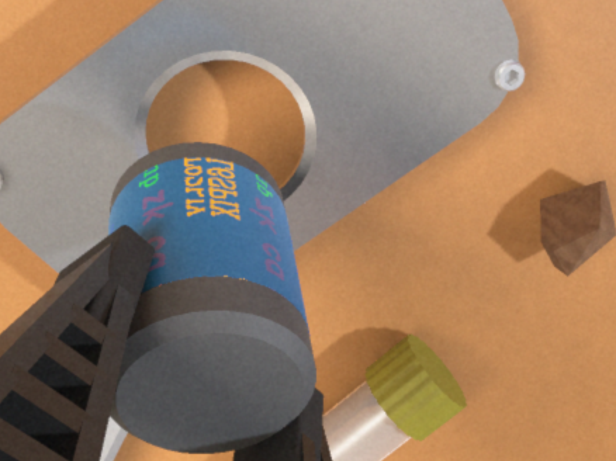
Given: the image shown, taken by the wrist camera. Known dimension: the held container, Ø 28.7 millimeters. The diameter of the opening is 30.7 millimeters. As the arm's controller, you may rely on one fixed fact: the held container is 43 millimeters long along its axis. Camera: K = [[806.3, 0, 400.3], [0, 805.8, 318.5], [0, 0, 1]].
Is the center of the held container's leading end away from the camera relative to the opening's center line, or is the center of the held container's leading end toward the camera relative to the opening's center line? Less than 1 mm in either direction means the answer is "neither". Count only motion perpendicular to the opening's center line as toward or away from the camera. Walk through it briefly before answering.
Leading end at [199, 208], opening at [228, 140]
Gap along the axis ≈ 22.9 mm
Pushed straight in, it lands at [193, 153]
Its miss has a component of 9.6 px away from the camera
Scale that way ≈ 4.87 px/mm
Offset = 9.6 / 4.87 = 2.0 mm
=> away
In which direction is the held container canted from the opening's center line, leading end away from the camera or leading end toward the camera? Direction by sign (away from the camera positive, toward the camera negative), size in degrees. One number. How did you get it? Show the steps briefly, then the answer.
If it were straight, the held container would be seen about 27° from end-on
It's seen about 36° from end-on
Its back end leans 36 - 27 = 9° away from the camera, so its leading end points toward the camera
=> -9
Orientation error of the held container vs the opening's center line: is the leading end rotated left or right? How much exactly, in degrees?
right, 2°
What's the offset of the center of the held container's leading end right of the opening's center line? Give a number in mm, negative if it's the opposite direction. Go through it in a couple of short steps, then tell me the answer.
Leading end at [199, 208], opening at [228, 140]
Gap along the axis ≈ 22.9 mm
Pushed straight in, it lands at [193, 153]
Its miss has a component of 36.7 px left
Scale that way ≈ 5.26 px/mm
Offset = 36.7 / 5.26 = 7.0 mm
=> -7.0
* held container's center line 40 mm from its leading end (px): [211, 382]
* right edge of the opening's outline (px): [306, 132]
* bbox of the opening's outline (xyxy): [145, 61, 306, 211]
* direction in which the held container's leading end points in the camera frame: [-0.22, -0.69, 0.69]
